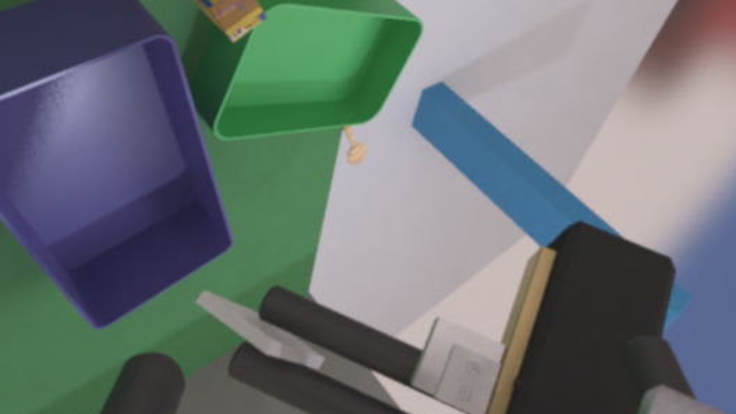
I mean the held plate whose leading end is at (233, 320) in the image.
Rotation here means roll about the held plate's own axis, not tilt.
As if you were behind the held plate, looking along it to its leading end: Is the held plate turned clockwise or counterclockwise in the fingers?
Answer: Counterclockwise
